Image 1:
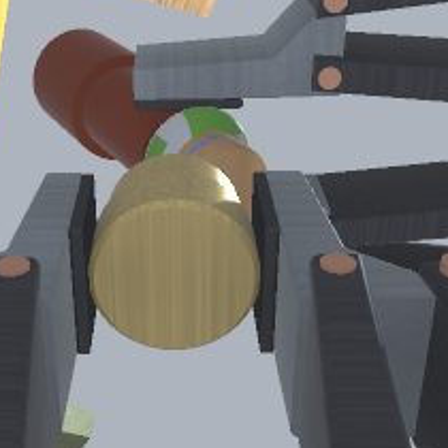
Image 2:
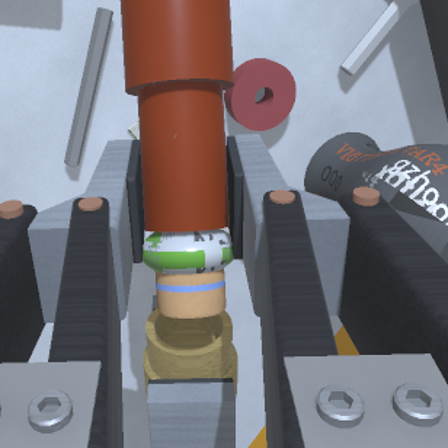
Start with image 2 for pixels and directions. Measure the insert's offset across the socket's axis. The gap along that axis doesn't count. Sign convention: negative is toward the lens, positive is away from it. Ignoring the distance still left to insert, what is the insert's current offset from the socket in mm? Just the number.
-11.6

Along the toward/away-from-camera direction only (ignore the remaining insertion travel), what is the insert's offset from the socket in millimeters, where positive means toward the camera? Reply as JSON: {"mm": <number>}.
{"mm": 11.6}

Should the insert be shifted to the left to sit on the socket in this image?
Yes

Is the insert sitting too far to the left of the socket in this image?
No

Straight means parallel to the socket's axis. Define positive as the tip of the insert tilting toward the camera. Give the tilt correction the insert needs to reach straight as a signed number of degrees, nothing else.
-26

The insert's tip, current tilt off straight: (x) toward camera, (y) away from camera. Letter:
x
